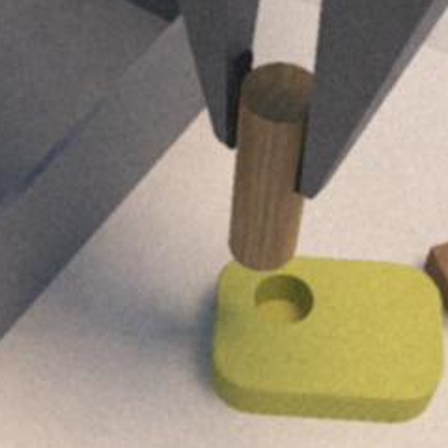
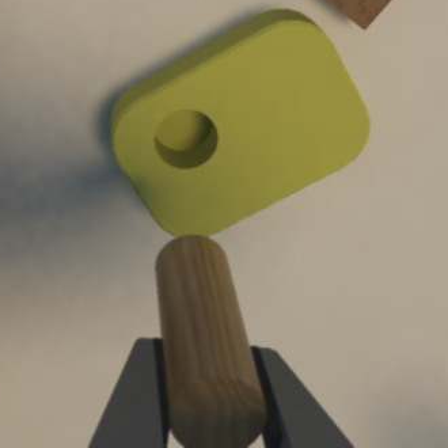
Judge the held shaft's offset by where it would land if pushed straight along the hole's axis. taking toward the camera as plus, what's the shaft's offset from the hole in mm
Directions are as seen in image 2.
-13.6 mm

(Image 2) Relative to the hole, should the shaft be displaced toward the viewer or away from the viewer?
Toward the viewer

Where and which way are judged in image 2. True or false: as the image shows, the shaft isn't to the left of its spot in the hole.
False

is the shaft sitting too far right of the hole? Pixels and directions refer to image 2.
no

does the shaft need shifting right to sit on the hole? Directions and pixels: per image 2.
yes
